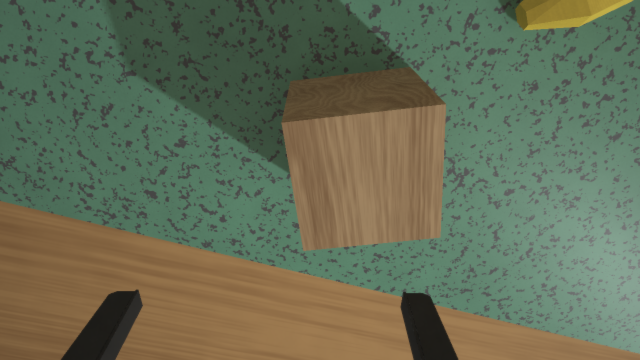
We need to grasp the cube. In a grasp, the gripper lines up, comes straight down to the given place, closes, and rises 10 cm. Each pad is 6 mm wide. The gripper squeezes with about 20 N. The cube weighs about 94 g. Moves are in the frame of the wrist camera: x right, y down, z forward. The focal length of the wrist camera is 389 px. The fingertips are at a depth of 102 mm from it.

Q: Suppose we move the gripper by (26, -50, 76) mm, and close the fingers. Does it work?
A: Yes

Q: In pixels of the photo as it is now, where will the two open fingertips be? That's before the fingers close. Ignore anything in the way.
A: (275, 137) and (423, 140)

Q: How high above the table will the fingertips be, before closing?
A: 11 mm

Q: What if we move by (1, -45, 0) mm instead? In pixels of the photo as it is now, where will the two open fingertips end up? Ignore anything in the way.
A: (146, 125) and (406, 129)

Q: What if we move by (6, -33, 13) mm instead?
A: (181, 173) and (411, 176)

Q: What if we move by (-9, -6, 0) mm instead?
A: (106, 274) and (367, 277)
